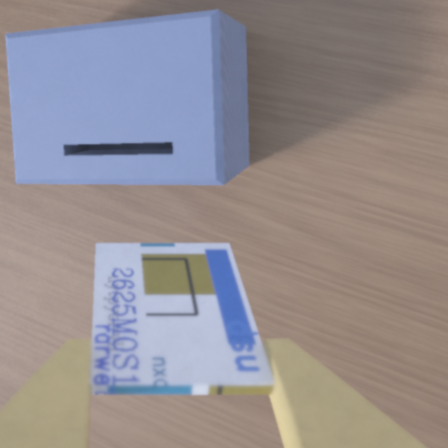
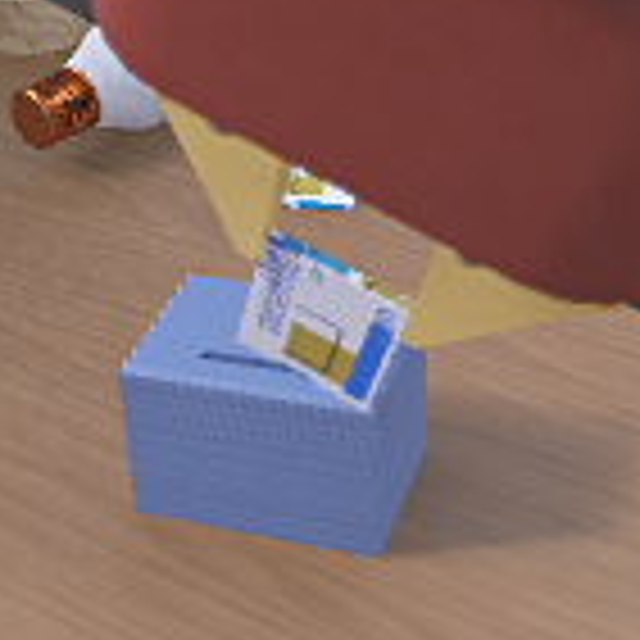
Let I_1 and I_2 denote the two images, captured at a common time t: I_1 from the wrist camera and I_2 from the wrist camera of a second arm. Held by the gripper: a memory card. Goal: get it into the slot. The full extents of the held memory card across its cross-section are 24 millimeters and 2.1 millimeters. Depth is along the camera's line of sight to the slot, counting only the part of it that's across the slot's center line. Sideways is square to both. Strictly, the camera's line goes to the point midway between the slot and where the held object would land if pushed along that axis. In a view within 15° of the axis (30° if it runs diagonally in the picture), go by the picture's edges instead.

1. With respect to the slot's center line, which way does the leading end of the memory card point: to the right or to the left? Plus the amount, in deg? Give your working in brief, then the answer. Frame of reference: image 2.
Leading end at [303, 371]
30 mm back along its center line: [337, 276]
If it were straight, that would be at [294, 210]
The difference has a component of 37.9 px to the right
At about 6.64 px/mm, that's 37.9 / 6.64 = 5.7 mm
Its tail end leans asin(5.7 / 30) = 11° that way, so its leading end points to the left
=> left, 11 degrees

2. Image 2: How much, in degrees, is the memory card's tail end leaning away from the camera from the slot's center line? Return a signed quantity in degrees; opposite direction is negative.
-27

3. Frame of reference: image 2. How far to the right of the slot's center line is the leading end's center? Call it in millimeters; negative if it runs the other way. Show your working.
Leading end at [303, 371], slot at [266, 364]
Gap along the axis ≈ 12.4 mm
Pushed straight in, it lands at [306, 432]
Its miss has a component of 35.6 px to the right
Scale that way ≈ 5.85 px/mm
Offset = 35.6 / 5.85 = 6.1 mm
=> +6.1

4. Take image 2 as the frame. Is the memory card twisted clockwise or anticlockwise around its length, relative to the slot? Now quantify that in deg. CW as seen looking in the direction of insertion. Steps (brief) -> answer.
Across its leading end, its midline runs from [238, 335] to [368, 407]
Matched to the slot, that would run from [235, 342] to [371, 399]
So it's rolled about 7° clockwise
=> clockwise, 7 degrees

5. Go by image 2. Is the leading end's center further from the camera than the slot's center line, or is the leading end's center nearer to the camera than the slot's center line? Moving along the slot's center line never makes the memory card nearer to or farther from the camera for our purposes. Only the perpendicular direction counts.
nearer
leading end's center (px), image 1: [162, 247]
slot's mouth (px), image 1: [116, 149]
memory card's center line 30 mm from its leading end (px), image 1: [180, 377]
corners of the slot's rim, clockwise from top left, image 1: [63, 144], [172, 142], [173, 154], [64, 155]
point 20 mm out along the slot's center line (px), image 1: [73, 160]
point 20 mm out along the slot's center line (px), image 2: [259, 267]
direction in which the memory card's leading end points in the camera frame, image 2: [-0.14, 0.56, 0.82]
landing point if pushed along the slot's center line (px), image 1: [180, 231]
